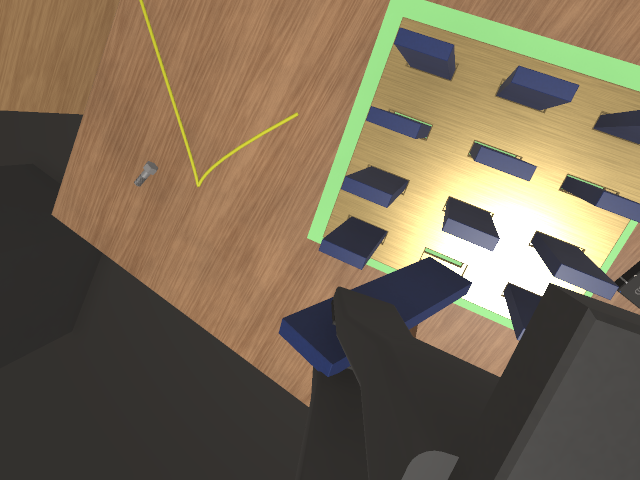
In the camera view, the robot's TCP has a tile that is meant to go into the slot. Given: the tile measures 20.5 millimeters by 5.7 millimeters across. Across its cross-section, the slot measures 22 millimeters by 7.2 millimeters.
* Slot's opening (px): (443, 262)
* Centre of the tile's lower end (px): (448, 274)
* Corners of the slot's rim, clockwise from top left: (425, 248), (467, 265), (460, 277), (420, 260)
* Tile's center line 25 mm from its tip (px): (415, 291)
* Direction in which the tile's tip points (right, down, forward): [0.69, -0.19, 0.70]
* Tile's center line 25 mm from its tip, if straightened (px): (446, 296)
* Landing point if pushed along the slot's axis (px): (450, 248)
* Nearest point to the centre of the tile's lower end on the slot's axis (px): (439, 292)
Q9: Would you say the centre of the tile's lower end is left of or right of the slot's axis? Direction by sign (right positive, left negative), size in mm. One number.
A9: 2.6
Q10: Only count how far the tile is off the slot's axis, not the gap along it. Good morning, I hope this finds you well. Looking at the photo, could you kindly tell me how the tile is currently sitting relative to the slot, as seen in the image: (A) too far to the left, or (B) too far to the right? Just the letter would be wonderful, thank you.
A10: B
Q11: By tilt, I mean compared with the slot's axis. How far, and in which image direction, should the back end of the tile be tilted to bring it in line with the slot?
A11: 26° to the right
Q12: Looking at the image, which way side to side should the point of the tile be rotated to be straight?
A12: Left
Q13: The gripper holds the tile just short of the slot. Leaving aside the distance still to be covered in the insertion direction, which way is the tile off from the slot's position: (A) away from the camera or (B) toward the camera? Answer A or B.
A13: B
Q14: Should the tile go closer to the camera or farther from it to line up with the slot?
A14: Farther
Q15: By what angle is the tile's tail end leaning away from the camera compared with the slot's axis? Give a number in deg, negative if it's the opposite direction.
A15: 1
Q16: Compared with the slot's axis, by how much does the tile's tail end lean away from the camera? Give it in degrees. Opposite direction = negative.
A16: 1
